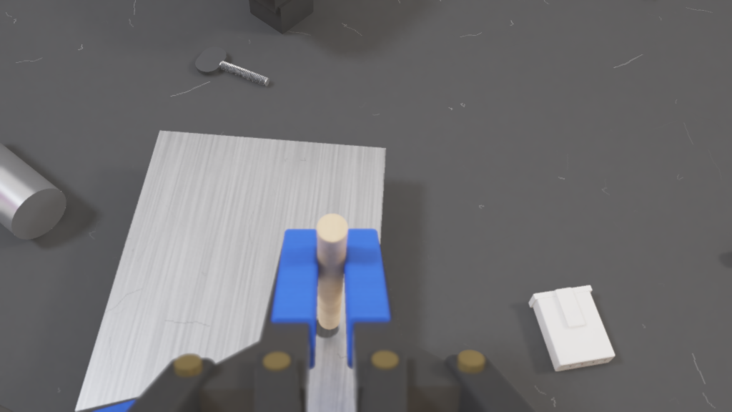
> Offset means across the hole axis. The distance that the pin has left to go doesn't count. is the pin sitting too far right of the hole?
yes
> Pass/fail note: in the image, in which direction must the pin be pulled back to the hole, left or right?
Left
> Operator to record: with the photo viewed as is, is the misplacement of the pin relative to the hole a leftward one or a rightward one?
Rightward
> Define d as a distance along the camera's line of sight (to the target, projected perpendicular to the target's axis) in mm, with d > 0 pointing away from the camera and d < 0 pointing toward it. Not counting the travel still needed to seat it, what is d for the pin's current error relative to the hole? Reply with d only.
-1.1
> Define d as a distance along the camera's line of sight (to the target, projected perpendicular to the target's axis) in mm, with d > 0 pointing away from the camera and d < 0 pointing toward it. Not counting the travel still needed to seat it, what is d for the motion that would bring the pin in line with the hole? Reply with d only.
1.1
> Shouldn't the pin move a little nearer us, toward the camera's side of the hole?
No
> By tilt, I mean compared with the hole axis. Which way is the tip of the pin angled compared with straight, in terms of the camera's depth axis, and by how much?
Away from the camera, 6°
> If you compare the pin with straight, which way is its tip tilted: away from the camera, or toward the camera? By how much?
Away from the camera, 6 degrees
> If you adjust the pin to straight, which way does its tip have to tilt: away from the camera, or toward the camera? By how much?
Toward the camera, 6 degrees
